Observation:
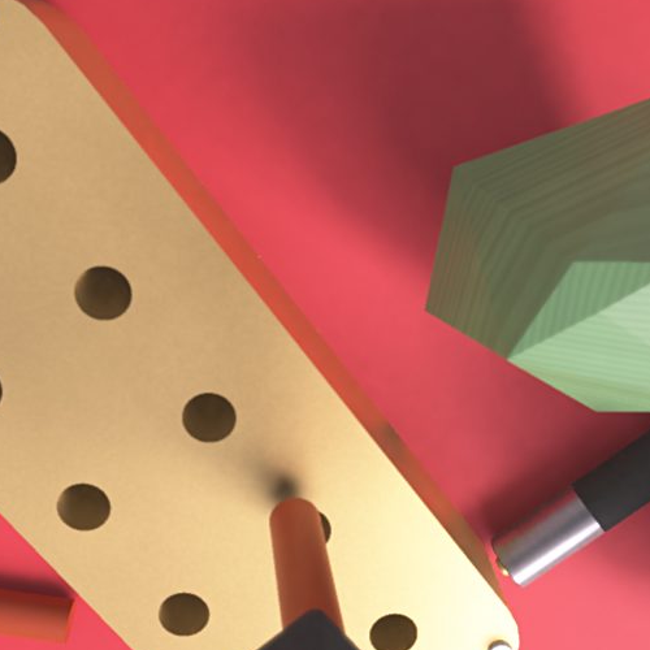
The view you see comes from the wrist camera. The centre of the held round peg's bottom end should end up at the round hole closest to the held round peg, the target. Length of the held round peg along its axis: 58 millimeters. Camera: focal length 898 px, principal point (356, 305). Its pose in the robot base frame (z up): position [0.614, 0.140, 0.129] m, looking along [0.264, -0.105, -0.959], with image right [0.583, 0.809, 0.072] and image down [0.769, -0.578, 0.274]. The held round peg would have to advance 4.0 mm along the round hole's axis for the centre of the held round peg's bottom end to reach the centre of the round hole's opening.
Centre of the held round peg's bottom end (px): (294, 520)
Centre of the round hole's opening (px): (305, 531)
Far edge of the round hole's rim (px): (306, 554)
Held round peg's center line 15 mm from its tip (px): (304, 578)
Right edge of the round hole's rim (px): (331, 530)
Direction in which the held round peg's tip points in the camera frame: [-0.16, -0.32, 0.94]
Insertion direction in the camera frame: [-0.07, -0.27, 0.96]
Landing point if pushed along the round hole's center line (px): (294, 507)

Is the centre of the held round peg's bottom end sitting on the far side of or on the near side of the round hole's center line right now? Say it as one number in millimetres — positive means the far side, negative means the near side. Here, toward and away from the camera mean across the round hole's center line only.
-4.3

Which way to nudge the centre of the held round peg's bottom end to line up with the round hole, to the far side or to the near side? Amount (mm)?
4.3 mm to the far side

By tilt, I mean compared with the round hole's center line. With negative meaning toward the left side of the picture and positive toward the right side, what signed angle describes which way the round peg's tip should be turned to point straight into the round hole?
+5°

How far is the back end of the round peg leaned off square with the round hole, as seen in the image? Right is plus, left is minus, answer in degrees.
5°

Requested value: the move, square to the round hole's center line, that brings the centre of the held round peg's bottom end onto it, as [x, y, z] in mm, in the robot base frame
[4.5, -1.1, 0.0]

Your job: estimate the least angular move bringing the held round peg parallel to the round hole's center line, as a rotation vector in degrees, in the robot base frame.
[2, -5, 0]

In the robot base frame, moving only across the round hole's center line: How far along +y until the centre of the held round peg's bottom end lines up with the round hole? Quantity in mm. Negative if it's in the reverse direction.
-1.1

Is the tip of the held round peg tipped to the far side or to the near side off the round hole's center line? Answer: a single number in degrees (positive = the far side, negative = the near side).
-3

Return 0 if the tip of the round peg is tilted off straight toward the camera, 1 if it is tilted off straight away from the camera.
0

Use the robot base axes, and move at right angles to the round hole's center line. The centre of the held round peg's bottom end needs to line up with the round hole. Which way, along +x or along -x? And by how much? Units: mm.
4.5 mm +x
